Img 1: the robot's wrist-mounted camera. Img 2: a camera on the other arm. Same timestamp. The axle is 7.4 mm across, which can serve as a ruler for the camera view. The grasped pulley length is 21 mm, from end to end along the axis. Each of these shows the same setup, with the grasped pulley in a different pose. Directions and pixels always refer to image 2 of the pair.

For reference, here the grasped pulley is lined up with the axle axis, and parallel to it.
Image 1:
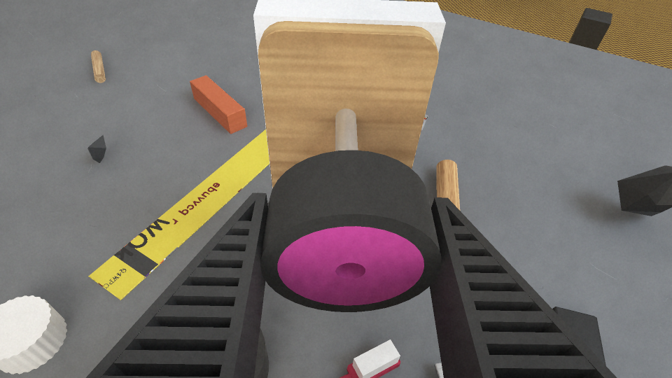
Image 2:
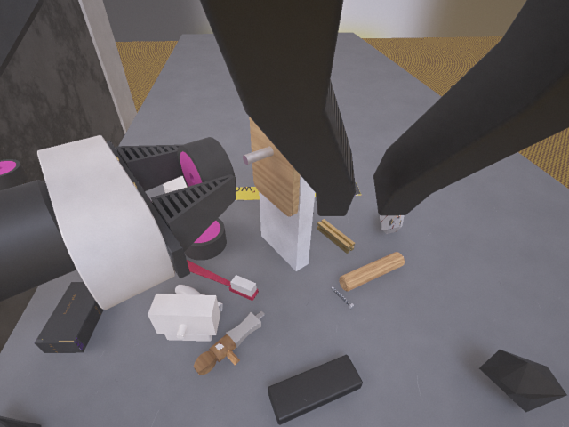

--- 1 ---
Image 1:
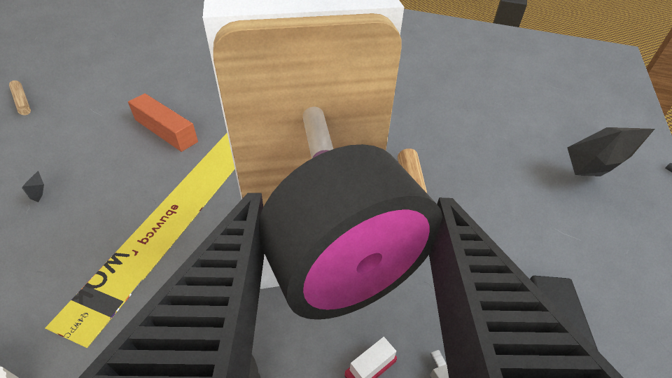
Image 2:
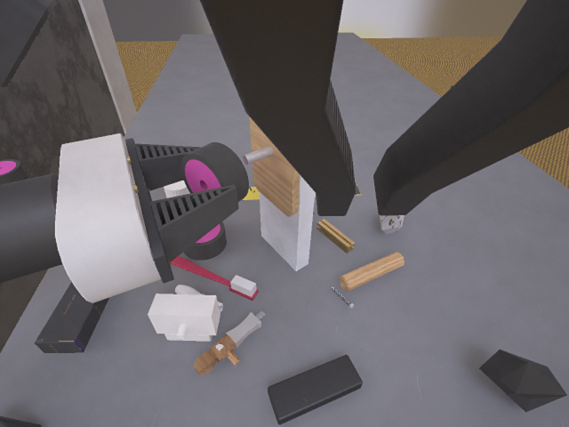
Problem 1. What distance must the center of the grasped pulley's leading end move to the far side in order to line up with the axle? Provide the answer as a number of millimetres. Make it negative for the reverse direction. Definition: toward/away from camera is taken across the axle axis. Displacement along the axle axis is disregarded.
-2.7

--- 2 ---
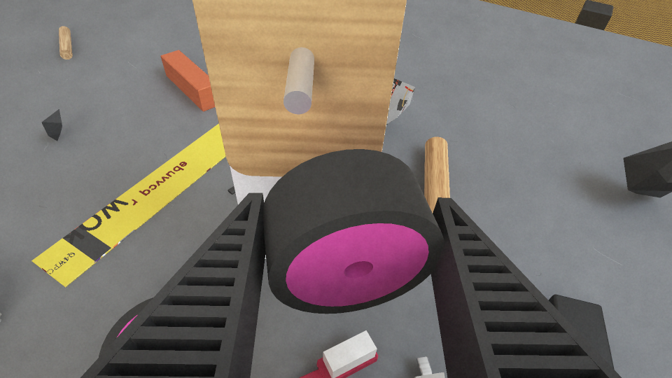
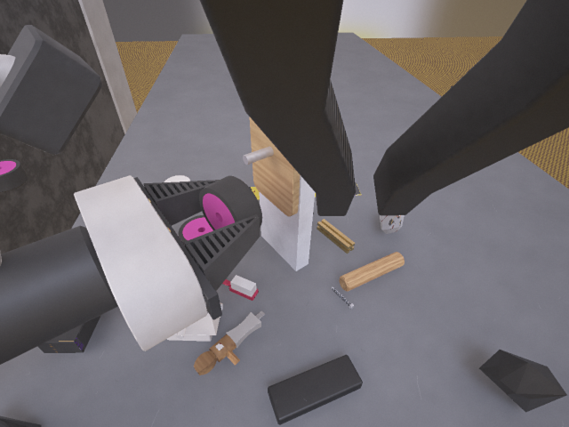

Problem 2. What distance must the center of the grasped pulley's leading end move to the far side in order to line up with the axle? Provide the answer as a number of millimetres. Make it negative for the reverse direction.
-6.2
